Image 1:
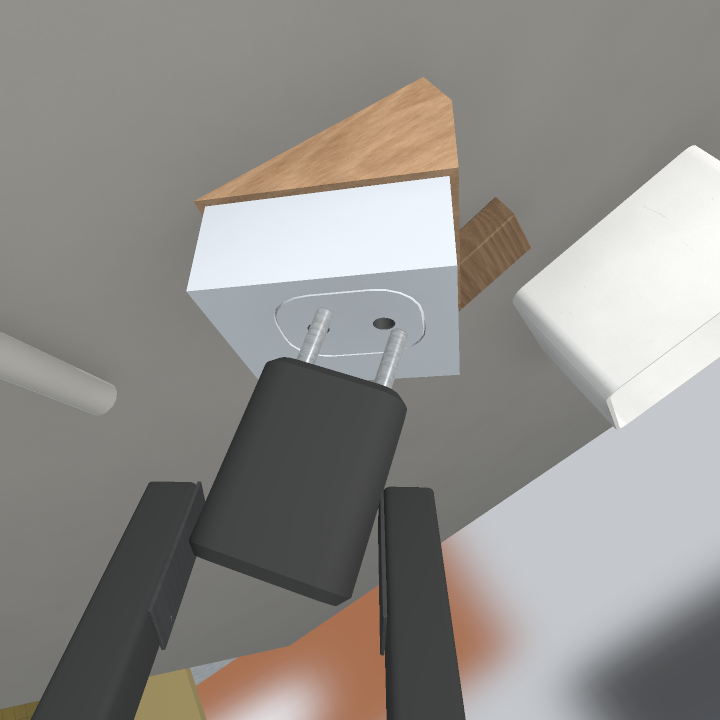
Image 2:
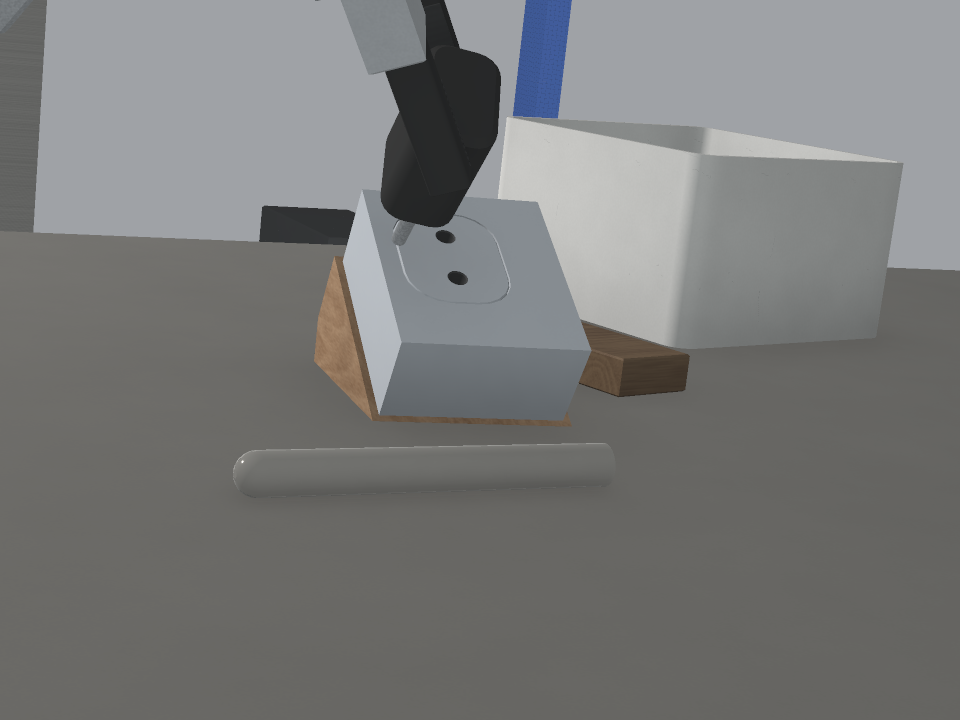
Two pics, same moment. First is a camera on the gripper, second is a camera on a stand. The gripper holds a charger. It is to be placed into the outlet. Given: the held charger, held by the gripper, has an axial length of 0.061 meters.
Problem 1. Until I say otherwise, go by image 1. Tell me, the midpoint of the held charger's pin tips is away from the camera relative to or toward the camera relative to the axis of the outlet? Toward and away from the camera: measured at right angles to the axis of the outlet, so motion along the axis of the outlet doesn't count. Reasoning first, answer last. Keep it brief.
Image 1: tip at (362, 321), outlet at (350, 326)
Image 2: tip at (400, 214), outlet at (451, 257)
Let g be the gap along the axis, d the offset away from image 1's camera, and s the offset to the right in image 1
s ≈ 3.0 mm
In image 1 it looks -1.2 mm out along the axis: 0.85 g + 0.53 d - 0.01 s = -1.2
In image 2 it looks -18.4 mm across the axis (right is positive): 0.98 d - 0.19 s = -18.4
Solving: g = 10.0 mm, d = -18.2 mm
Answer: Toward

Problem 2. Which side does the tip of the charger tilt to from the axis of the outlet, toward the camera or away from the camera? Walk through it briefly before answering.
If it were straight, the charger would be seen about 58° from end-on
It's seen about 63° from end-on
Its tail end leans 63 - 58 = 5° away from the camera, so its tip points toward the camera
Answer: Toward

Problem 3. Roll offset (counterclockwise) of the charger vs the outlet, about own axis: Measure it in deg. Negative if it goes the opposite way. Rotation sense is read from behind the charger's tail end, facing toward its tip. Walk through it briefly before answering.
Across its tip, its midline runs from (317, 309) to (408, 334)
Matched to the outlet, that would run from (319, 313) to (408, 330)
So it's rolled about 11° clockwise
Answer: -11

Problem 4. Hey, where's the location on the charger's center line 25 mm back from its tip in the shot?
(328, 415)

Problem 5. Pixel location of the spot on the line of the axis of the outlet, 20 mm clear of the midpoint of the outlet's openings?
(348, 390)

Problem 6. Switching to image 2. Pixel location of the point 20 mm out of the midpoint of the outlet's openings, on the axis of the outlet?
(467, 206)

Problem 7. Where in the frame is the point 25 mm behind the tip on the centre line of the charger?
(424, 166)

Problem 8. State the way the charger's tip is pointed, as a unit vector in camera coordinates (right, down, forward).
[-0.32, 0.48, 0.82]

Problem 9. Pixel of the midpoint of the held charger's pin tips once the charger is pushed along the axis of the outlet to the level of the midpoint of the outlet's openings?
(393, 239)

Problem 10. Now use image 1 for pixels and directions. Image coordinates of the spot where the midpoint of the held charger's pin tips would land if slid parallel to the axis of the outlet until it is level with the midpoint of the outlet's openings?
(363, 288)

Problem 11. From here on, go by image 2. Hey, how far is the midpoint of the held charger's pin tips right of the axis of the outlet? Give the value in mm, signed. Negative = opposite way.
-18.4

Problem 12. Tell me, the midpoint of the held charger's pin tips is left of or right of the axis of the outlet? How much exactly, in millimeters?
18.4 mm left
